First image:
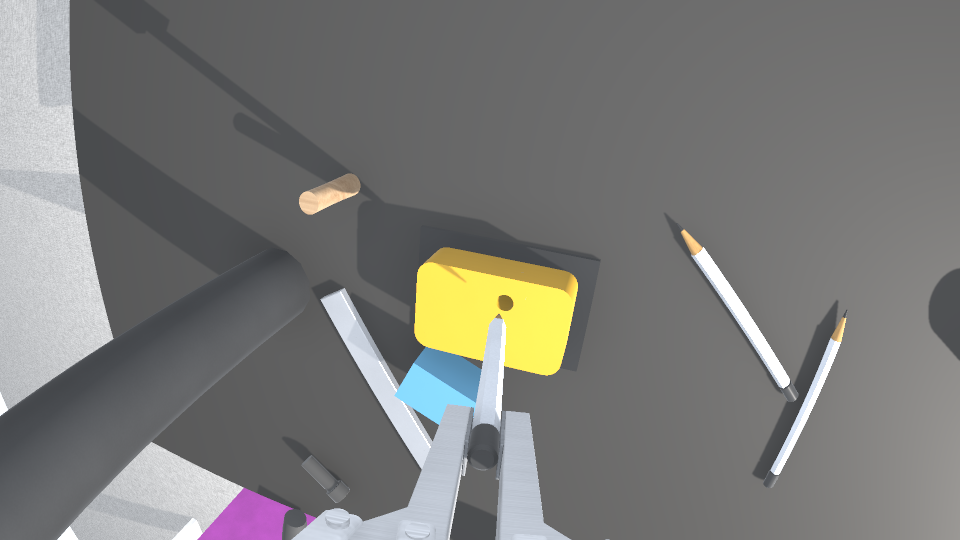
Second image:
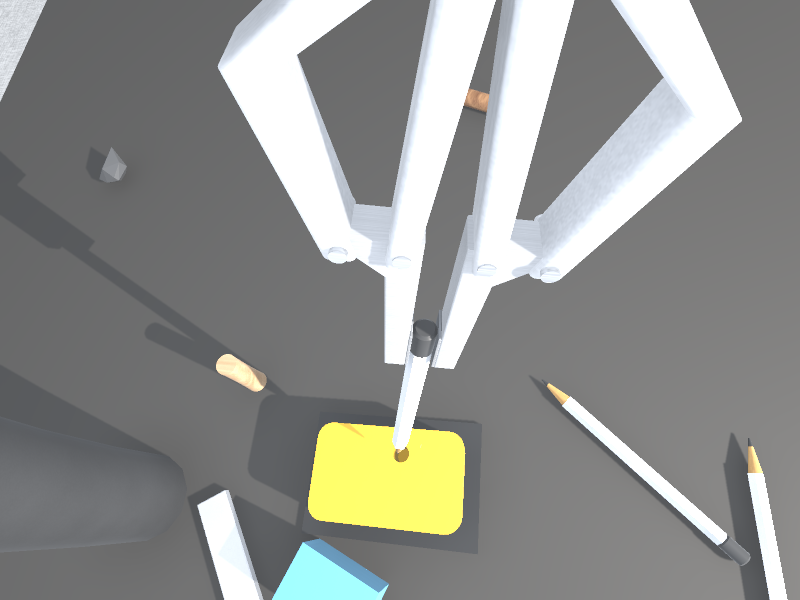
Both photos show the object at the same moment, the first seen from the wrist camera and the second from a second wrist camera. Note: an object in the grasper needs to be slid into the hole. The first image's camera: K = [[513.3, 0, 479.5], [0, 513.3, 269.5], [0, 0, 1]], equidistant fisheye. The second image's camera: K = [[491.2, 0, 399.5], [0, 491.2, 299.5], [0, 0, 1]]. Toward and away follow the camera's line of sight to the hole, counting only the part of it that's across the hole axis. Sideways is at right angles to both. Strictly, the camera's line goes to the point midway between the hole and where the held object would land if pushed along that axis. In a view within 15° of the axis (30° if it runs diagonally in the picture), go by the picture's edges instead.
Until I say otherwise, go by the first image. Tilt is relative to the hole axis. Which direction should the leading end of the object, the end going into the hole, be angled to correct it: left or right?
right
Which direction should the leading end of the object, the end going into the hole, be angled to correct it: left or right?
right
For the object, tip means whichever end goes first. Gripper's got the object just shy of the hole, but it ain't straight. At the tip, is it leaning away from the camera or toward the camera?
Away
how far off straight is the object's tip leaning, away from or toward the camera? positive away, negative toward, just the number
+15°
